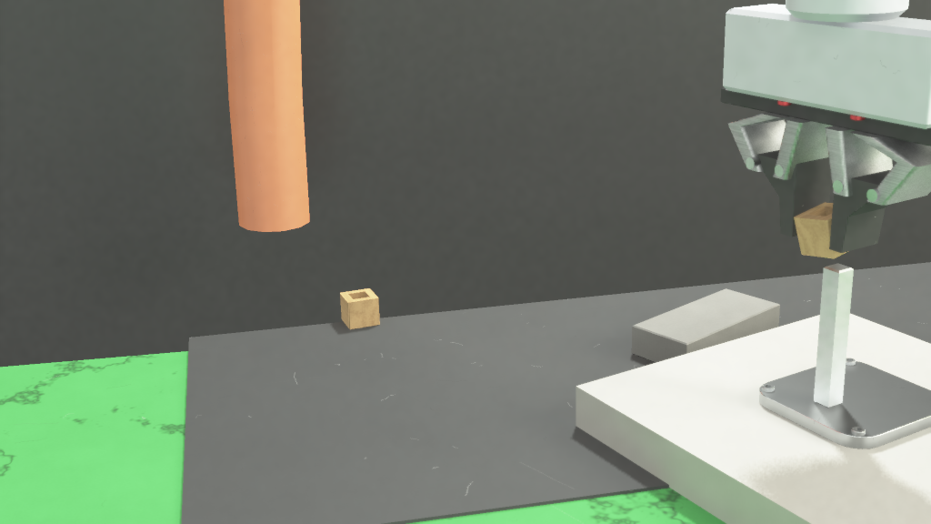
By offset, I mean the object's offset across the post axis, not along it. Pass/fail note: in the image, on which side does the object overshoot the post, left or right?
Left

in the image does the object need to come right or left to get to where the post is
right

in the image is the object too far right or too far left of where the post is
too far left

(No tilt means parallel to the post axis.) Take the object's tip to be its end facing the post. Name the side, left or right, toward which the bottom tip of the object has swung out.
right

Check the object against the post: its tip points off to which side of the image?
Right
